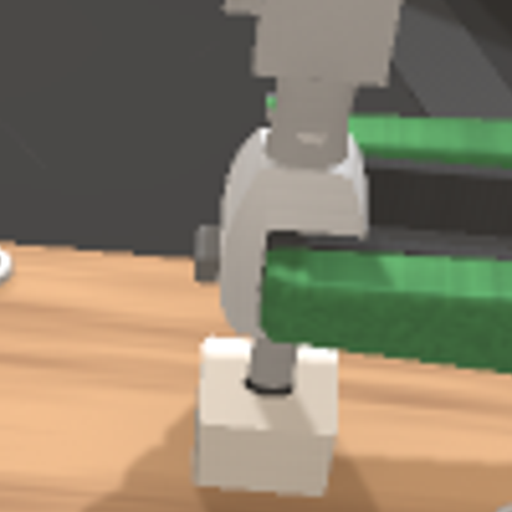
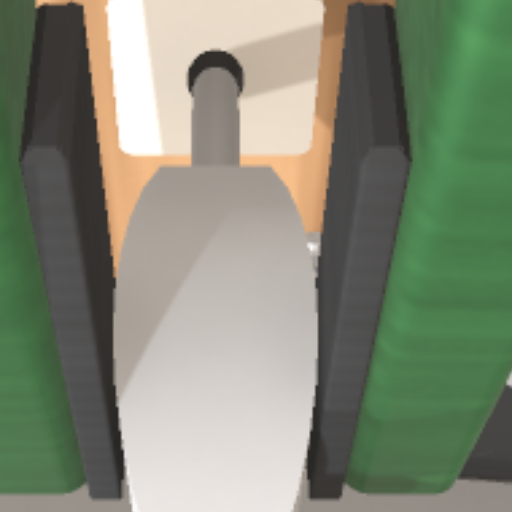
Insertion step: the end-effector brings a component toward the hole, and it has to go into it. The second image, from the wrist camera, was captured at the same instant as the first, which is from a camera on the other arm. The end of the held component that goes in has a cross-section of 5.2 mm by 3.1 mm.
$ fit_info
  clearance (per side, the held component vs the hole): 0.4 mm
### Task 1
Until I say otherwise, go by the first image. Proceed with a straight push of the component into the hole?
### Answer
Yes. It's lined up and straight, so push it straight in.

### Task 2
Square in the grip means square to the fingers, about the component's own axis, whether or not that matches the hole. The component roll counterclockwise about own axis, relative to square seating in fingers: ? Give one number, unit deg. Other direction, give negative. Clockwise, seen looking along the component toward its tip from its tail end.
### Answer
0.0
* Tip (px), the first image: (270, 378)
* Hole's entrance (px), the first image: (269, 384)
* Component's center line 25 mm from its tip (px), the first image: (295, 218)
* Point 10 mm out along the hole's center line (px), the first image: (278, 324)
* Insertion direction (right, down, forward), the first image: [-0.04, 0.67, 0.74]
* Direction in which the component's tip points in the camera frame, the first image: [-0.04, 0.67, 0.74]
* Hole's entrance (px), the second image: (215, 80)
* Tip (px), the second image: (215, 92)
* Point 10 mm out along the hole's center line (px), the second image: (215, 197)
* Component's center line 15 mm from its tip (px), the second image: (215, 277)
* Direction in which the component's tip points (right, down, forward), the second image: [0.00, -0.92, 0.40]
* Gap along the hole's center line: 1.1 mm
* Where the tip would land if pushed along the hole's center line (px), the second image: (215, 80)
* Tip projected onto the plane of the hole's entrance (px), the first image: (269, 384)
